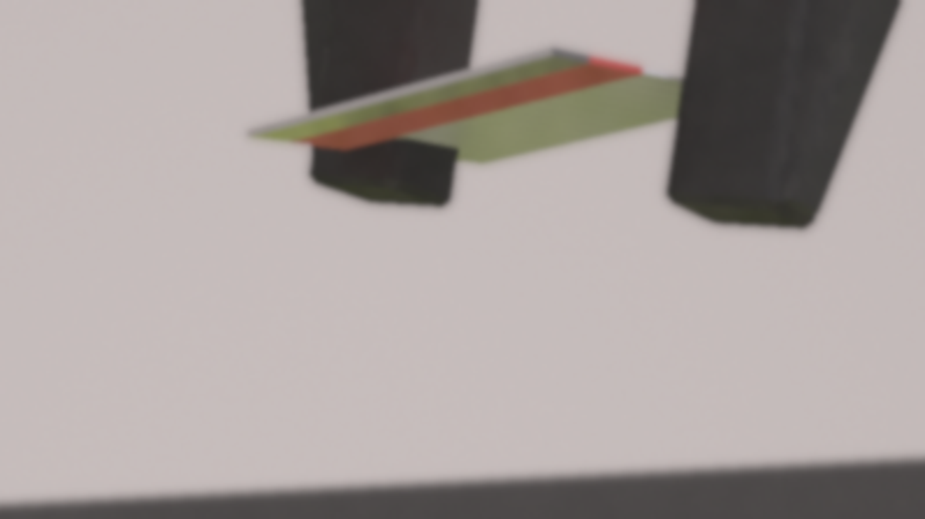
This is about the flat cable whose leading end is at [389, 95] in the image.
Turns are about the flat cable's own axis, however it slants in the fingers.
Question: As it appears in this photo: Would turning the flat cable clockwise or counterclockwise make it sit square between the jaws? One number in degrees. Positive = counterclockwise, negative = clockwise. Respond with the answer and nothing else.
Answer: -13
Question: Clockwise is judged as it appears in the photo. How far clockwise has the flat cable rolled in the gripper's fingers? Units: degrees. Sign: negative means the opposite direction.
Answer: -13
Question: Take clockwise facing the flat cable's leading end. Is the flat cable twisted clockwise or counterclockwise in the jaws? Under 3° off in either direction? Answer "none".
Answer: Counterclockwise
